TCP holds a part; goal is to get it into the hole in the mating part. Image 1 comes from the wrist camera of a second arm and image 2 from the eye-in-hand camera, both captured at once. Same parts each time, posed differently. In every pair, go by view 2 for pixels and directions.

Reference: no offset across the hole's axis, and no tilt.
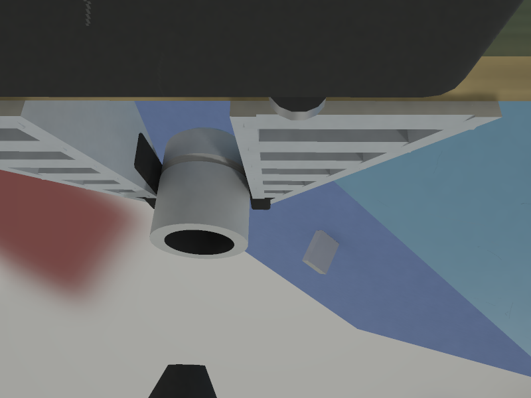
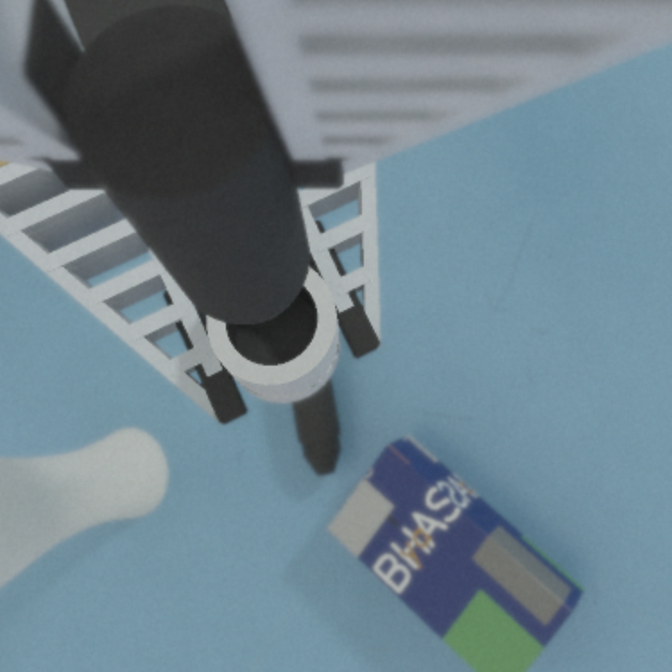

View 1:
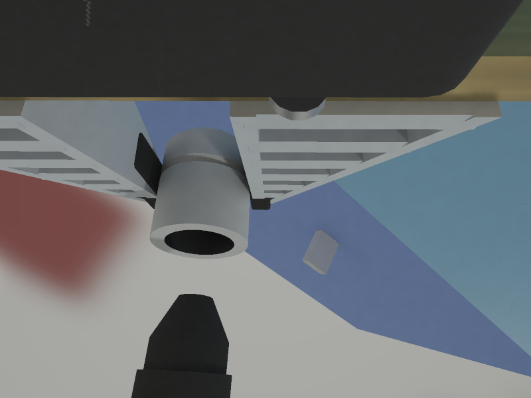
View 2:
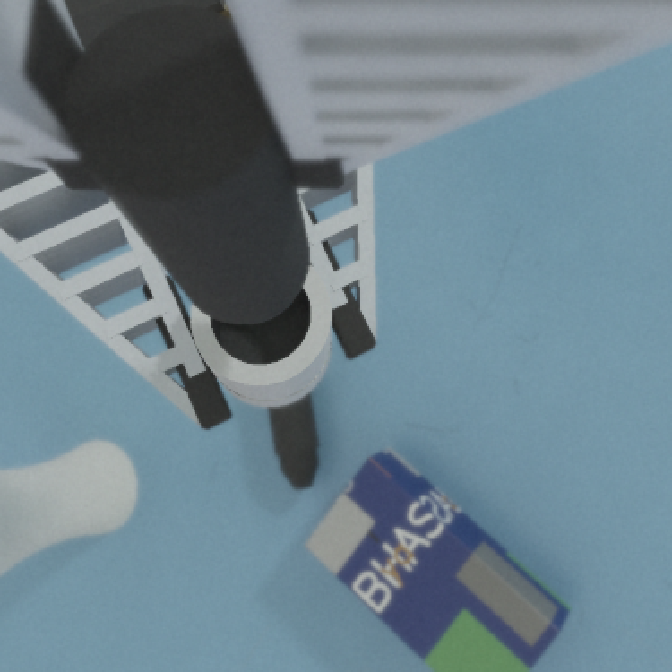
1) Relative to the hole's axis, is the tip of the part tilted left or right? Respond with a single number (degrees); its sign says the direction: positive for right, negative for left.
2
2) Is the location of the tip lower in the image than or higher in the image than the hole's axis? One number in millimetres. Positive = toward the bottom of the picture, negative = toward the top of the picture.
-1.5
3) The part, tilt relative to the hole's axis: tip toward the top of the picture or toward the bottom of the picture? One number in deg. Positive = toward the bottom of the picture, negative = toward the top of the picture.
-1

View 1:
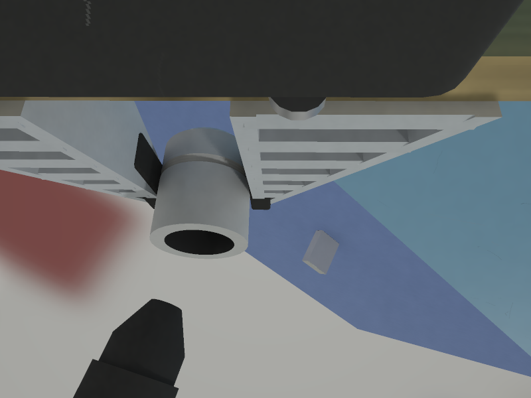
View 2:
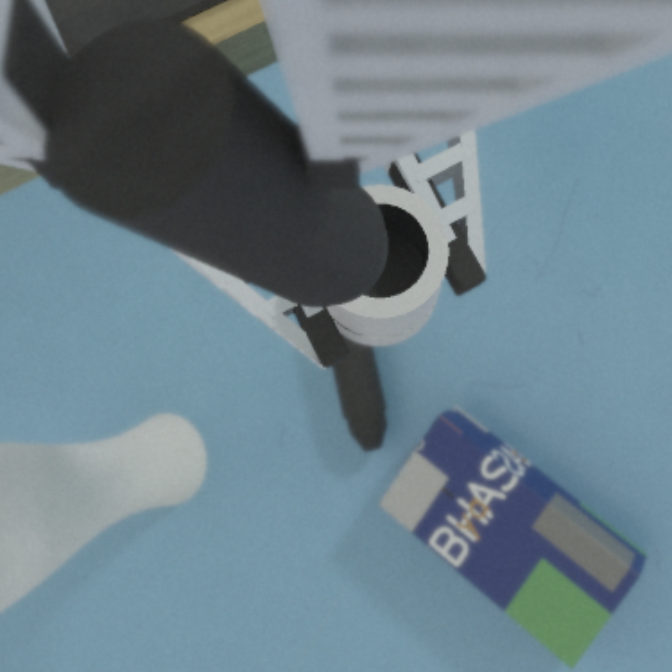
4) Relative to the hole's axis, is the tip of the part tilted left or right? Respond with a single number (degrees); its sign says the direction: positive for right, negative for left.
15
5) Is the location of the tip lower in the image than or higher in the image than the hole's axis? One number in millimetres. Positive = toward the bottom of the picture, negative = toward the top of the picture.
4.9
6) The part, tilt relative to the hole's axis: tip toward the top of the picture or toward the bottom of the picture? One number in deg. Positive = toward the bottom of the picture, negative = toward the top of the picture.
-4

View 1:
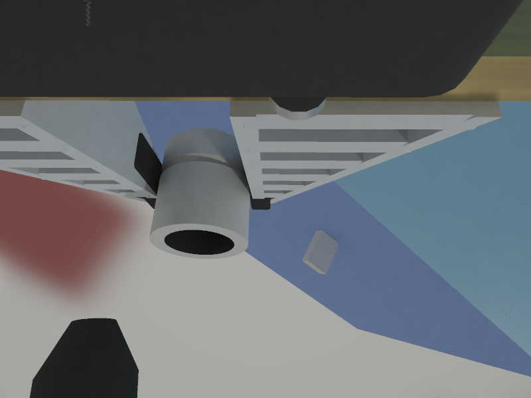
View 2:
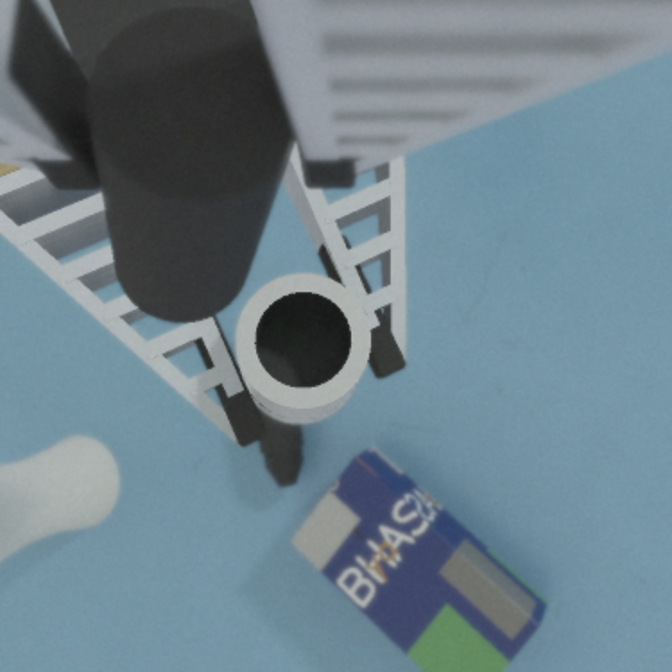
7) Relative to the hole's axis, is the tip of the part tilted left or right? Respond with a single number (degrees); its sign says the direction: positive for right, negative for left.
-7
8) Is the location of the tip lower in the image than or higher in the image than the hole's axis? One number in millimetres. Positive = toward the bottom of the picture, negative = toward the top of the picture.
-4.0
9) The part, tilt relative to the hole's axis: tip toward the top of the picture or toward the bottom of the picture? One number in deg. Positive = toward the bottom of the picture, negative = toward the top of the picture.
0

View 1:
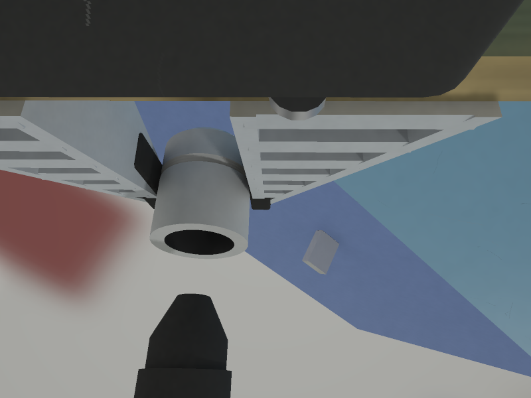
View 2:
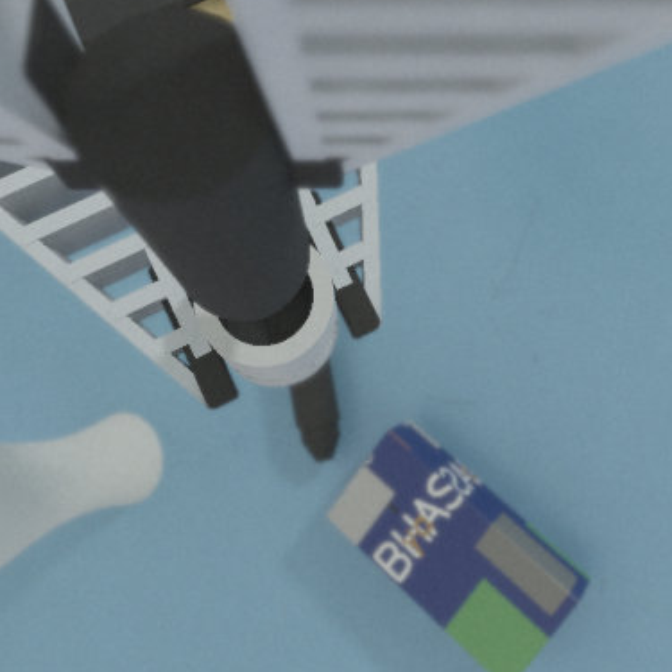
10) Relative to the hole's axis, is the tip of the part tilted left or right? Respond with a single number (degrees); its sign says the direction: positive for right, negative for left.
0
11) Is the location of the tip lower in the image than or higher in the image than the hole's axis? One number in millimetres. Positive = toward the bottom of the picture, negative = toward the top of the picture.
0.1
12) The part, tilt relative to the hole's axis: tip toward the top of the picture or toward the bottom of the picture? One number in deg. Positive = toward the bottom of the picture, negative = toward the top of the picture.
0

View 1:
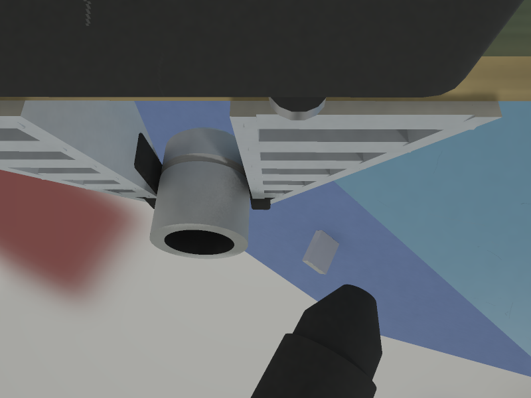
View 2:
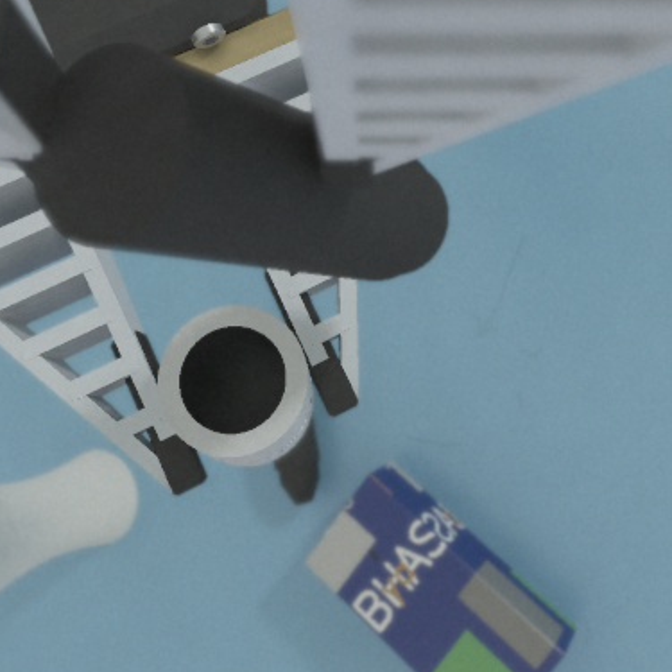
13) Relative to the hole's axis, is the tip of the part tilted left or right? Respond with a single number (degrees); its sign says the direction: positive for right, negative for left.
29
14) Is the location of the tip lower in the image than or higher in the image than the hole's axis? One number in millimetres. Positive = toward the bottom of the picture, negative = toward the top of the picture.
-18.1
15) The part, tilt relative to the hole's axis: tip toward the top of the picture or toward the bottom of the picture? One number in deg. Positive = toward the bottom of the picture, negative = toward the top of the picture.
-9
